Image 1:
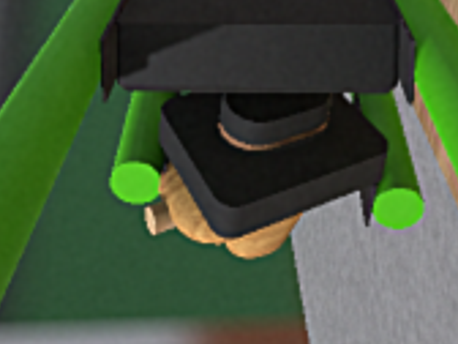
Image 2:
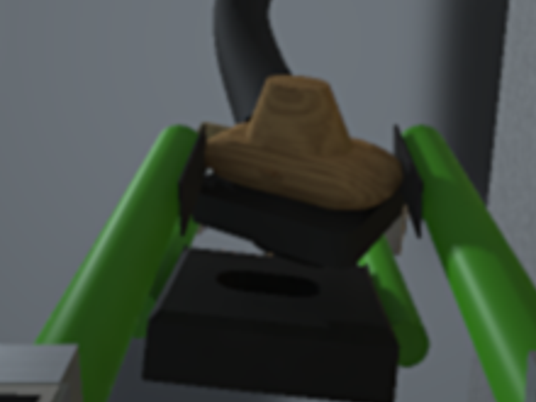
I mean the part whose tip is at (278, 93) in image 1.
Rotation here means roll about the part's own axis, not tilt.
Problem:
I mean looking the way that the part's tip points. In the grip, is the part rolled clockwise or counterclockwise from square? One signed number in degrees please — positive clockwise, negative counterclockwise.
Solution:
30

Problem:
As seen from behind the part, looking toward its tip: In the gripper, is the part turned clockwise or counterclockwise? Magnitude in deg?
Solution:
30 degrees clockwise
